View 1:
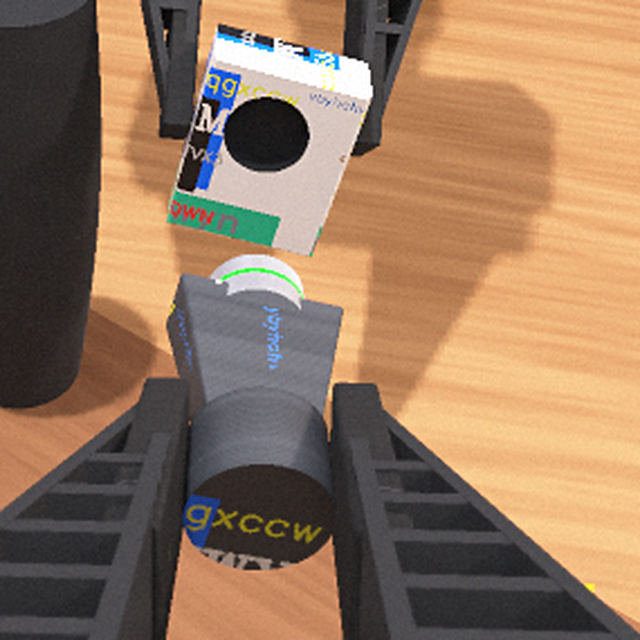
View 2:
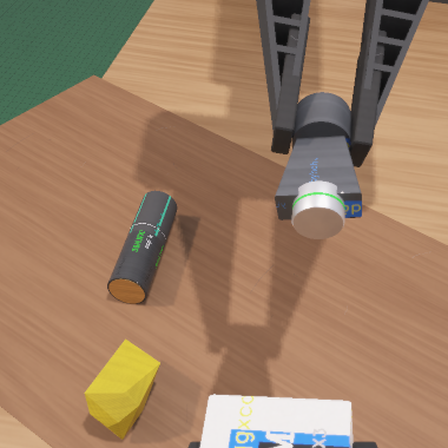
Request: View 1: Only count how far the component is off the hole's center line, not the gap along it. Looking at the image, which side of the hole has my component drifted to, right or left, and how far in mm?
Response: Left, 1.4 mm
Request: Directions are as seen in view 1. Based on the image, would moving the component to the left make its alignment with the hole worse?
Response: Yes
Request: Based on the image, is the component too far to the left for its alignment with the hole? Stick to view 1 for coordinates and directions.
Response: Yes
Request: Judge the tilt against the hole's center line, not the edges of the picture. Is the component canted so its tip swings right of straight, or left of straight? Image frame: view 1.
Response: Left
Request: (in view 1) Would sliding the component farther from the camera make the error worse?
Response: No
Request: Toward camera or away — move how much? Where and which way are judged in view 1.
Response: 4.9 mm away from the camera.
